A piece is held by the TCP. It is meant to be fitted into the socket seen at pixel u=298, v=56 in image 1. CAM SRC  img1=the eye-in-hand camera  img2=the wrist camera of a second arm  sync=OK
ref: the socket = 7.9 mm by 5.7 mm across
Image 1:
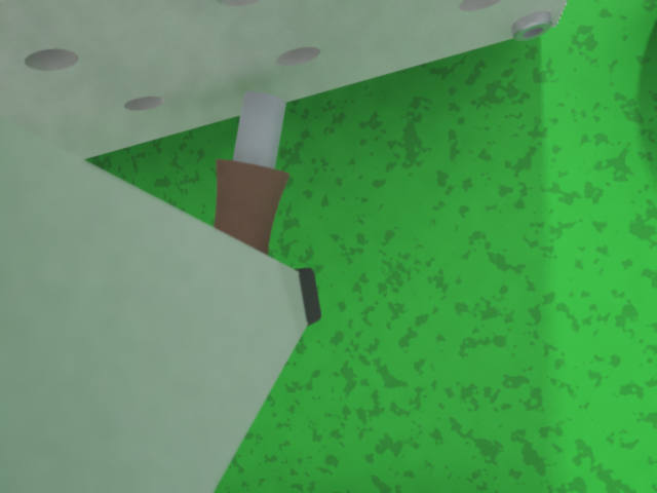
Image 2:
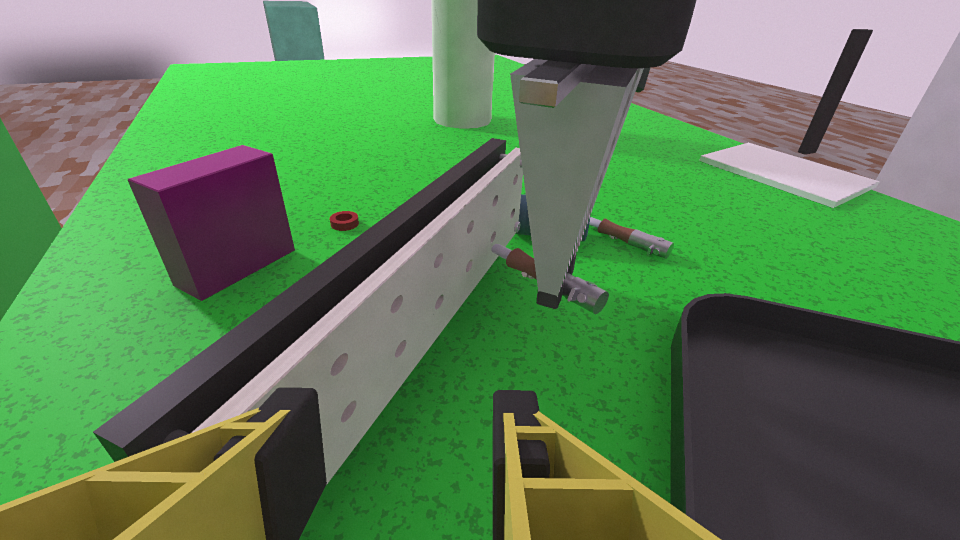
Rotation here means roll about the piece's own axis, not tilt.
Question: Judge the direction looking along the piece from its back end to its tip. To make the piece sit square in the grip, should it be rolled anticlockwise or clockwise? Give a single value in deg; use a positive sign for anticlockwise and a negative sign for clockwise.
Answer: +26.4
